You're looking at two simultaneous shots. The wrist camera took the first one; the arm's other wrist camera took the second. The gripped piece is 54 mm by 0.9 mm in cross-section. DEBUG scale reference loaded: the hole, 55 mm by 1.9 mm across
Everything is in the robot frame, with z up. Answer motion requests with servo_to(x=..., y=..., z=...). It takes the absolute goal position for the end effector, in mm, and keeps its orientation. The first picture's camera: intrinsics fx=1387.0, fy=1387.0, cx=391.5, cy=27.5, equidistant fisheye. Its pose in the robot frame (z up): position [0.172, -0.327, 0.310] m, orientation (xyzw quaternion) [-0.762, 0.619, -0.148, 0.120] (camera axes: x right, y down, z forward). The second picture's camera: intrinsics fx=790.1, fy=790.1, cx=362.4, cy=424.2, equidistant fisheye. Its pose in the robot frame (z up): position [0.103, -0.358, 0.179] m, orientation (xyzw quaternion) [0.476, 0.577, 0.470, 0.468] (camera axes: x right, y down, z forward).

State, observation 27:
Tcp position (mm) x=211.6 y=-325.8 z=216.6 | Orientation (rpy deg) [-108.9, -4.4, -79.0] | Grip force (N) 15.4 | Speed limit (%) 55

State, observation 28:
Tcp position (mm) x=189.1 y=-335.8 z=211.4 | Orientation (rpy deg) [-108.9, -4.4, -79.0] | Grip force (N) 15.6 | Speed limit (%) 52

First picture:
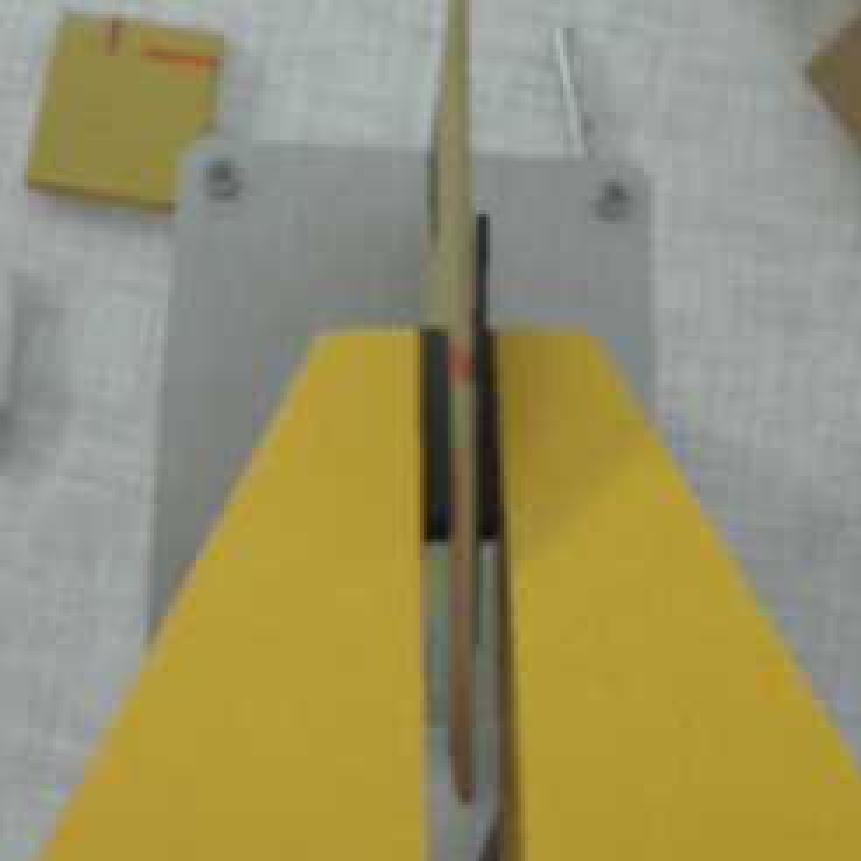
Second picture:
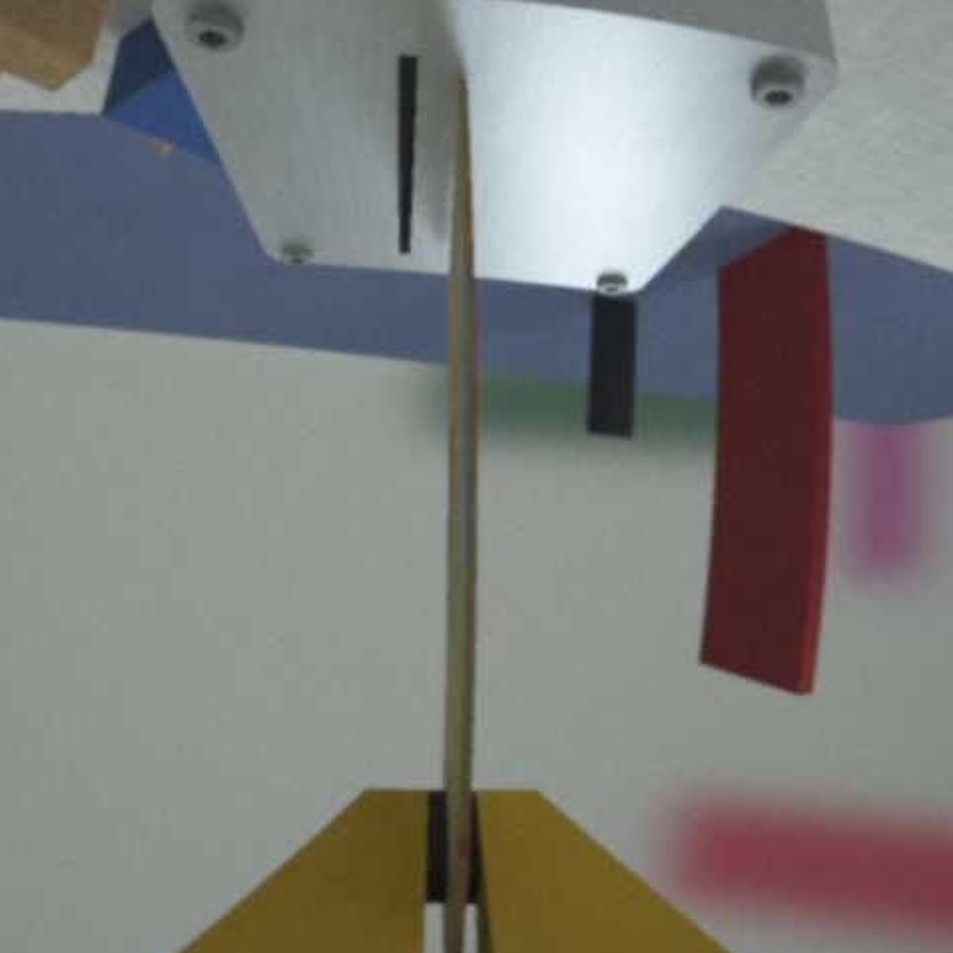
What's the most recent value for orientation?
[-108.9, -4.4, -79.0]
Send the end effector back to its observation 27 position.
servo_to(x=211.6, y=-325.8, z=216.6)
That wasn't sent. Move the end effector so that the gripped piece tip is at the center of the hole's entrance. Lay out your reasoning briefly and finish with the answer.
Now at x=189.1 y=-335.8 z=211.4
Move by x=-1.4 y=-6.7 z=-2.3
x: 189.1 - 1.4 = 187.7
y: -335.8 - 6.7 = -342.5
z: 211.4 - 2.3 = 209.1
So: servo_to(x=187.7, y=-342.5, z=209.1)
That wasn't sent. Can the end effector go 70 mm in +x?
servo_to(x=259.1, y=-335.8, z=211.4)
